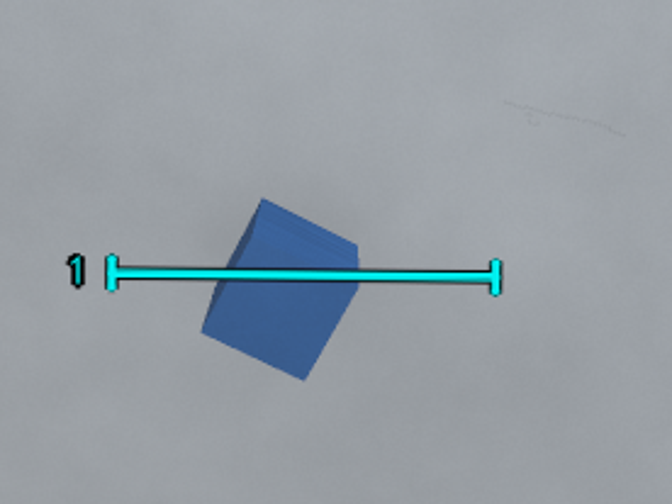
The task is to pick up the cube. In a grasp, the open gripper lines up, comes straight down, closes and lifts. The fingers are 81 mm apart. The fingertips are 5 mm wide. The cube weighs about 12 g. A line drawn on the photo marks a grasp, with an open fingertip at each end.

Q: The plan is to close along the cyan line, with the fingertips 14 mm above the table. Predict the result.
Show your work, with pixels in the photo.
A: Open fingertips: (111, 272) and (495, 277)
Way in: clear.
The fingers overlap it by 10 mm from their tips.
Width at the pads: 28 mm
Once gripped, the pads press on it about 10° from head-on.
Weight: about 12 g
Center of mass: (282, 287), 4 mm horizontally from the middle of where it's gripped
The pads can hold that.
Answer: It's held firmly, and lifts cleanly.
